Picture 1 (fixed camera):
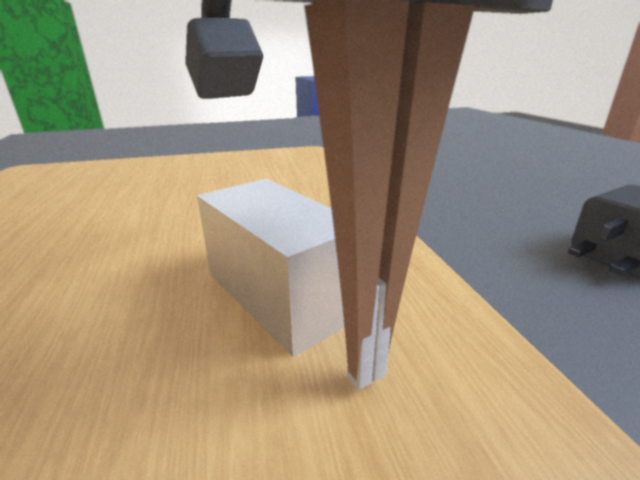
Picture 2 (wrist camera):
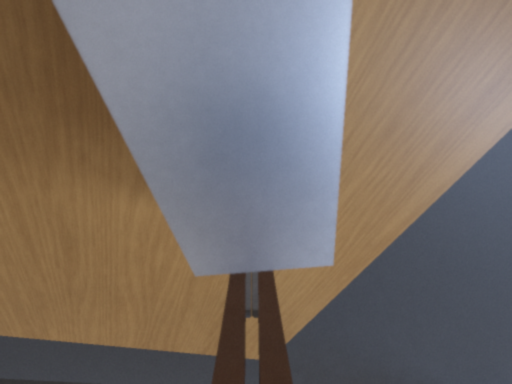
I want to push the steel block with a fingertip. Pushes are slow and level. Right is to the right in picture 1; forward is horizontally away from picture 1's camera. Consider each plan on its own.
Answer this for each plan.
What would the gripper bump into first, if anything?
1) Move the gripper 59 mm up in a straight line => Nothing
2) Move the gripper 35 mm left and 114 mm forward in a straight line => The steel block
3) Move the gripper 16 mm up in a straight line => Nothing
